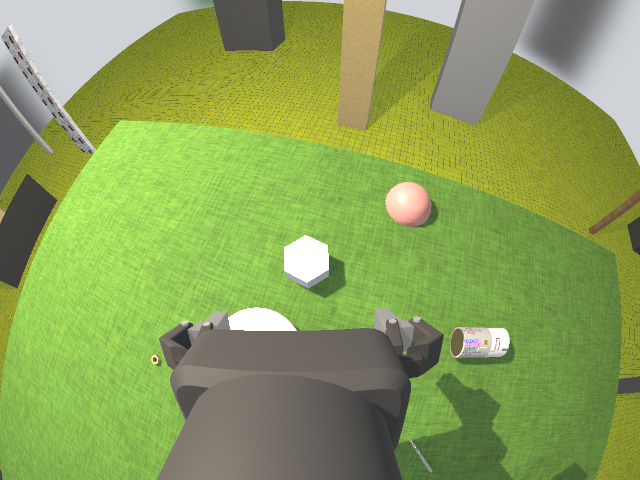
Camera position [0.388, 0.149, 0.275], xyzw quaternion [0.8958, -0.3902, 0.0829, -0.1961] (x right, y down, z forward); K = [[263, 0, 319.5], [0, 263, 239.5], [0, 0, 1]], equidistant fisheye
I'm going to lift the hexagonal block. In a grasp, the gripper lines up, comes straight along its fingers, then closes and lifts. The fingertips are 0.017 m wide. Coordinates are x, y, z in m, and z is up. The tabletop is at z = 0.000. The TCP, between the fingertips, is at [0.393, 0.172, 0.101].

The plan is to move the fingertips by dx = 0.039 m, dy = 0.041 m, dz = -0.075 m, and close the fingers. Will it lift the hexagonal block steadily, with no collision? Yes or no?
No

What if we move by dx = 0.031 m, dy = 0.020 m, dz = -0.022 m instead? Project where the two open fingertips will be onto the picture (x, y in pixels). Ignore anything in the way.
[249, 281] and [374, 277]

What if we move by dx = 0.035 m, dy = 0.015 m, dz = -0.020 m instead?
[257, 281] and [383, 277]
